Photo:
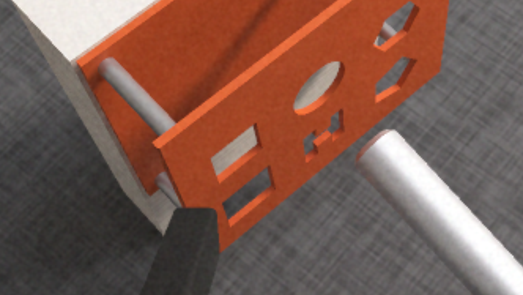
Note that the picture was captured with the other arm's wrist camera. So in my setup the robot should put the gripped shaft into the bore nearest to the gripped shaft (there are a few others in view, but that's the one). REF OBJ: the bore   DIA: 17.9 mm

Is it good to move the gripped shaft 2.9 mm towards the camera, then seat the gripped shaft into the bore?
No. Tilt the gripped shaft's tail end 3° up in the image and 9° towards the camera, pivoting on its leading end. Then make that move, and guide it straight in.
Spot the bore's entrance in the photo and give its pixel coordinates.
(319, 88)
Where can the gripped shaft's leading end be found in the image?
(371, 144)
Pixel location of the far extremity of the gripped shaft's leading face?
(373, 146)
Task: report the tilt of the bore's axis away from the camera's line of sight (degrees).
66
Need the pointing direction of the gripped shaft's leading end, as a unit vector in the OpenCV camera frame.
[-0.67, -0.73, 0.13]
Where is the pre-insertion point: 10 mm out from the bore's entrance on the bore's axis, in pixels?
(345, 112)
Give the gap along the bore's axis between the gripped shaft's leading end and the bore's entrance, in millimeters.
20.1
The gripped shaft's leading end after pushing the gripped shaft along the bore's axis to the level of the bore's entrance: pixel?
(319, 94)
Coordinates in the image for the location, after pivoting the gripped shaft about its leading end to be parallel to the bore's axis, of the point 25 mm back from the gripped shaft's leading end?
(439, 209)
